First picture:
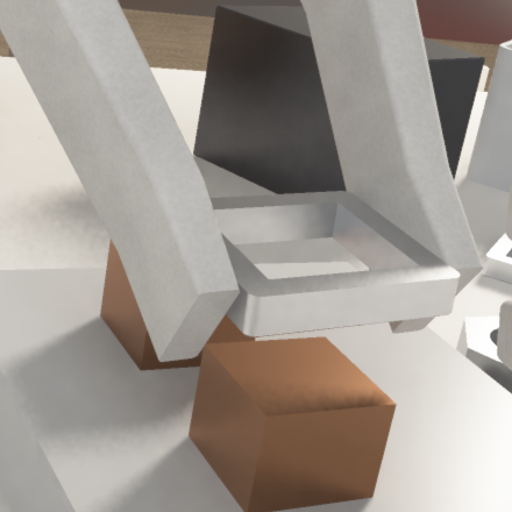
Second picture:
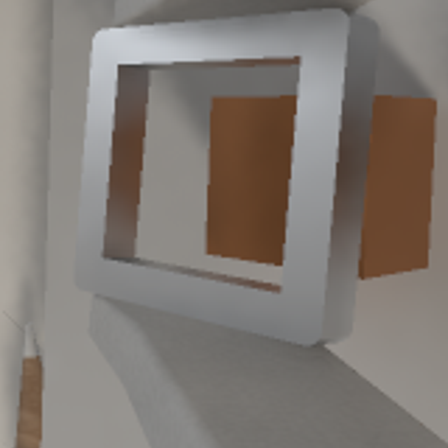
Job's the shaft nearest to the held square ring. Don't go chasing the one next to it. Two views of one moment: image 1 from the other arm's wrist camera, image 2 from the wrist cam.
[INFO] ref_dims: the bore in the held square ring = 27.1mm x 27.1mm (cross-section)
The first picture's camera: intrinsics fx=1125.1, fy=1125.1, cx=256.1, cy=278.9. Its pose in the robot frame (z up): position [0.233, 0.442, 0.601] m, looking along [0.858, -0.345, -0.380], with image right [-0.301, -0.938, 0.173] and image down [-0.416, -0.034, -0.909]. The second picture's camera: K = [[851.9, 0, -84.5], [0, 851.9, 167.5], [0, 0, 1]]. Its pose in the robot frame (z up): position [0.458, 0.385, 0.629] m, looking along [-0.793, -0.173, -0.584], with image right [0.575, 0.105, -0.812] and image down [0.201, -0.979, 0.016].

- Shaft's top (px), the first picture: [298, 373]
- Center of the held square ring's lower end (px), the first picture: [300, 275]
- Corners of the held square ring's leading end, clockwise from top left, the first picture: [156, 237], [342, 224], [456, 315], [246, 339]
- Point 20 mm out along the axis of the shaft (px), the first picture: [320, 267]
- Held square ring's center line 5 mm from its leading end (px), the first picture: [304, 247]
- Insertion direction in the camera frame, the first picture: [-0.17, 0.91, 0.38]
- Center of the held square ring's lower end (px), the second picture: [224, 170]
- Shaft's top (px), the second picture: [281, 181]
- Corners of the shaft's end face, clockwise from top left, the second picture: [211, 96], [372, 94], [363, 279], [205, 254]
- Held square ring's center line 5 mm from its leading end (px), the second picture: [200, 168]
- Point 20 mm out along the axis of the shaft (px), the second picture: [196, 185]
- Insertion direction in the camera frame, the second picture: [0.81, -0.02, 0.58]
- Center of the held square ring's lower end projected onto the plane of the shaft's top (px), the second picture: [297, 168]
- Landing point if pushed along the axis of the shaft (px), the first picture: [281, 367]

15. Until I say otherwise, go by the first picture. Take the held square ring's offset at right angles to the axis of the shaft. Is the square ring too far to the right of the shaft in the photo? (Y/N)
N

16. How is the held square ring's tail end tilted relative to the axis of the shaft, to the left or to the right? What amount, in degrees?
Left, 3 deg

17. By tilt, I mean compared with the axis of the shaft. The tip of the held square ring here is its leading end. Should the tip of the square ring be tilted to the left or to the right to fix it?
The tip should be tilted to the left.

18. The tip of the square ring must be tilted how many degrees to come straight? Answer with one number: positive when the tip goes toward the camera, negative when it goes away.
+3°

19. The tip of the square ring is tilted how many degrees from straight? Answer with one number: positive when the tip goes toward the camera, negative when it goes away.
-3°

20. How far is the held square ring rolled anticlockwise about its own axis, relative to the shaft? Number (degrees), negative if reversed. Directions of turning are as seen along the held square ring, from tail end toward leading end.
0

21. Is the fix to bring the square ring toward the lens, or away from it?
Toward the lens, 1 mm.
